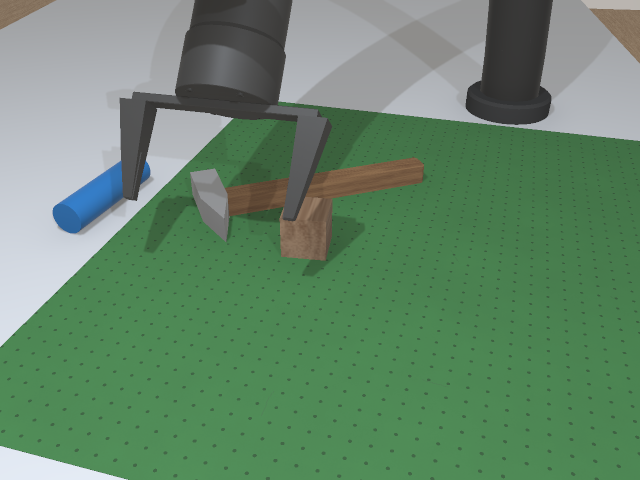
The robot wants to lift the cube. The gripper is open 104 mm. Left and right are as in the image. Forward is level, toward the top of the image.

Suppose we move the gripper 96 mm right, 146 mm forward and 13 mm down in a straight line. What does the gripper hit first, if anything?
Nothing
